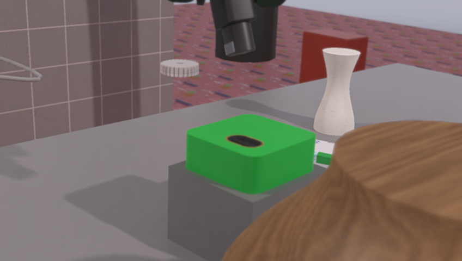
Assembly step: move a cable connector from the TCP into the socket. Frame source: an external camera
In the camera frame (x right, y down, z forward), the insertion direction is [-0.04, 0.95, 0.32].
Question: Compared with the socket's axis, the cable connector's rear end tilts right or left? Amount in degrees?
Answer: Left, 14 degrees

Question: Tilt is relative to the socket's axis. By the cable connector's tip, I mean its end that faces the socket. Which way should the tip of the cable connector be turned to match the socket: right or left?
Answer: Left

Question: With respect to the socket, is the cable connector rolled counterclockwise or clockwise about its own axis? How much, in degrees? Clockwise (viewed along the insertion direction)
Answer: Clockwise, 26 degrees

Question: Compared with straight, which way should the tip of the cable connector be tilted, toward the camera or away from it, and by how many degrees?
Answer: Away from the camera, 15°

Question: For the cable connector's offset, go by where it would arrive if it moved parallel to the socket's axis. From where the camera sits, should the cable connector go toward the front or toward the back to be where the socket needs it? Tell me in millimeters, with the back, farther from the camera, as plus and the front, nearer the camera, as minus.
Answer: -2.2 mm

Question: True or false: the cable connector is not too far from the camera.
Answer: False

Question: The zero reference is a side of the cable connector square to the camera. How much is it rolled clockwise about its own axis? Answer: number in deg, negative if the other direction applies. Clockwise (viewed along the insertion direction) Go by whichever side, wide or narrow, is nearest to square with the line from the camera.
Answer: -22
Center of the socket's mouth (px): (244, 141)
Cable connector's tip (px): (241, 53)
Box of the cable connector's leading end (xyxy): [227, 49, 255, 56]
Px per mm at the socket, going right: 2.9
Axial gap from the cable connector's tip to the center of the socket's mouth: 30.7 mm
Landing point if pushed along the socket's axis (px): (237, 138)
